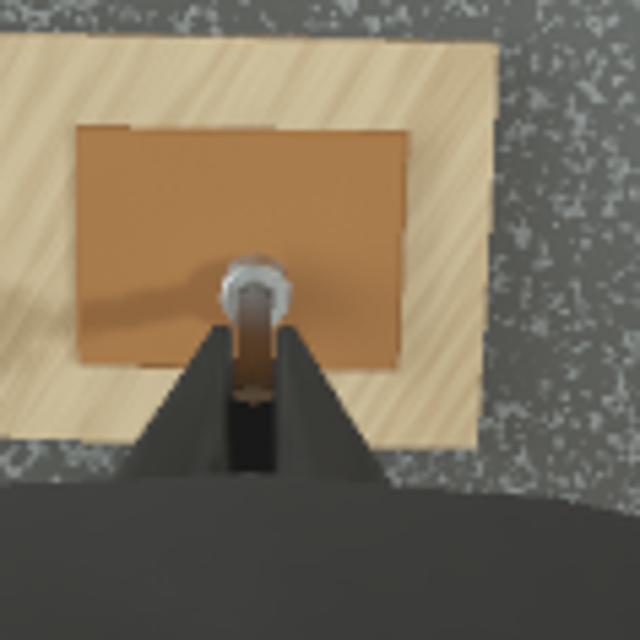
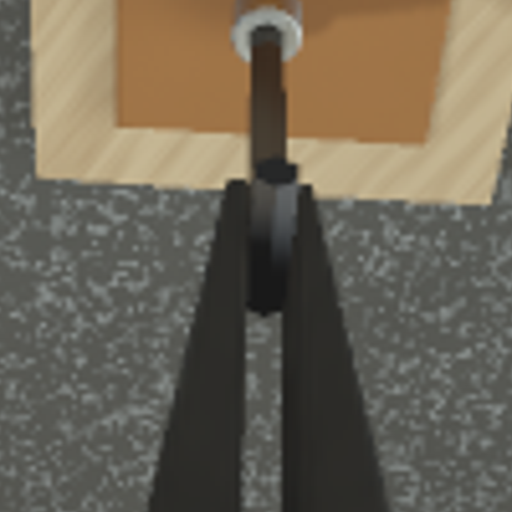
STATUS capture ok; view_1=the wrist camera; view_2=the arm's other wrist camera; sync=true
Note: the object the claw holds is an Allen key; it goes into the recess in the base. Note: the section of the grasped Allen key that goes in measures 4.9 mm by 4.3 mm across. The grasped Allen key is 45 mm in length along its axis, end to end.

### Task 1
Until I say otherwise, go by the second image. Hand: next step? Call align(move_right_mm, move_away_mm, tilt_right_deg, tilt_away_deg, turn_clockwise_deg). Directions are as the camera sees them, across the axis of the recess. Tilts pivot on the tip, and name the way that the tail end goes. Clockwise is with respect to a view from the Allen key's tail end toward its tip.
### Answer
align(-0.1, 0.0, 0, 0, 0)
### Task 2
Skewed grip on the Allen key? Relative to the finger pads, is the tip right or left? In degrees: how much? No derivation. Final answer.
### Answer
right, 0.1°
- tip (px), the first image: (254, 306)
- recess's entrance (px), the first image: (255, 298)
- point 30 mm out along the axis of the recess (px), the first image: (254, 368)
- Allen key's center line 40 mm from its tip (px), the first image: (252, 409)
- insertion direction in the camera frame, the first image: [0.00, -0.16, 0.99]
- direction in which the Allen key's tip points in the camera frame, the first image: [0.00, -0.16, 0.99]
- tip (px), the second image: (267, 54)
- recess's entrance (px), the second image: (266, 39)
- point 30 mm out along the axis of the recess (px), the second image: (265, 184)
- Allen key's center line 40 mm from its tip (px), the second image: (265, 267)
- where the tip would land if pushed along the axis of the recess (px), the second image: (267, 39)
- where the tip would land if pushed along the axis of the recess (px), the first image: (254, 299)
